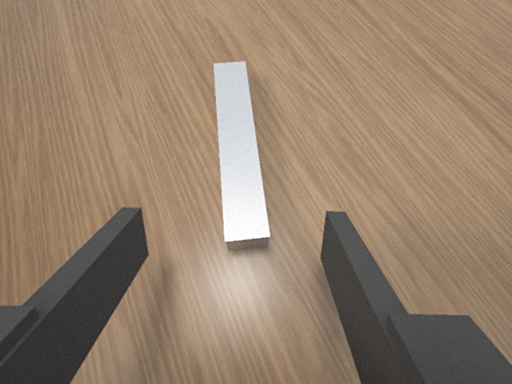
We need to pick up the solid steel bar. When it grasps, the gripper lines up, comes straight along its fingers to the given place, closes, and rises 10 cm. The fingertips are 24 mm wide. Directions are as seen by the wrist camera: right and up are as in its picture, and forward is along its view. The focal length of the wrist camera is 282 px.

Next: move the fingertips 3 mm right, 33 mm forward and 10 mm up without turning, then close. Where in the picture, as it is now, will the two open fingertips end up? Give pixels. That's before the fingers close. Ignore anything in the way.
(174, 204) and (315, 207)

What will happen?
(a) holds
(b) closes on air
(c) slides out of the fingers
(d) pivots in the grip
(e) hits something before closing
d

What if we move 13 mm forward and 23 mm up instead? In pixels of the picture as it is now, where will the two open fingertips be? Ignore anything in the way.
(155, 181) and (316, 184)

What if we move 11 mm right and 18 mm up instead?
(171, 190) and (349, 193)
